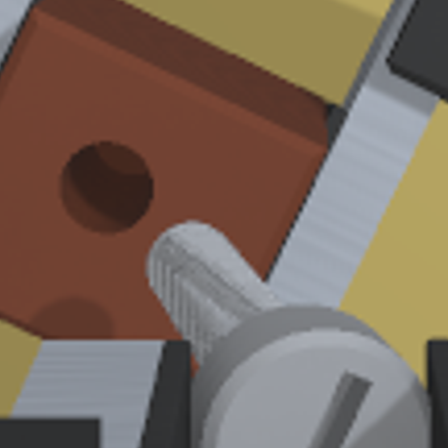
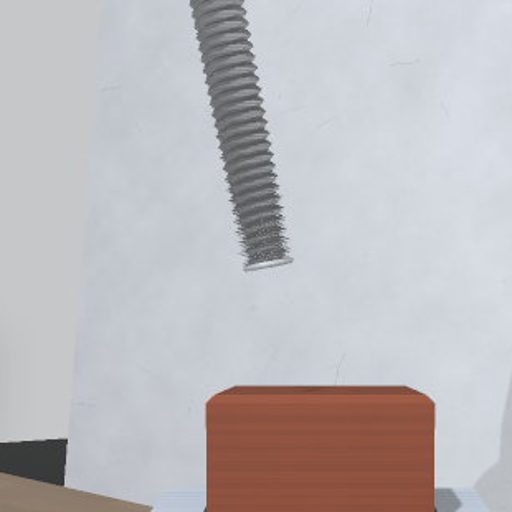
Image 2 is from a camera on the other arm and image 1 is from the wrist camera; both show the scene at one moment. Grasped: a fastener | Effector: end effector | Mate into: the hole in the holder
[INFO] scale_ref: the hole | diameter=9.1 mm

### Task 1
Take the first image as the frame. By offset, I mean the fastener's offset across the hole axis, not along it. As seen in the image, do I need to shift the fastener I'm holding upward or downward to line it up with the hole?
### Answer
upward
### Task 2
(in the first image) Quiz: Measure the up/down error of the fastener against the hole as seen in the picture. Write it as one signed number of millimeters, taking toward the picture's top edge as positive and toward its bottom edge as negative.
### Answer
-3 mm
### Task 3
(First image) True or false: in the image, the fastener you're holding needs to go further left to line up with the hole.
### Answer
True
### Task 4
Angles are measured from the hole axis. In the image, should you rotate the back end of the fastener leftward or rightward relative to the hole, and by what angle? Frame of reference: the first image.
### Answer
Leftward, 12°
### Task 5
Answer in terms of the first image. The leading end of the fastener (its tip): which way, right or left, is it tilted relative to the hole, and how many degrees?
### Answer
Left, 12°
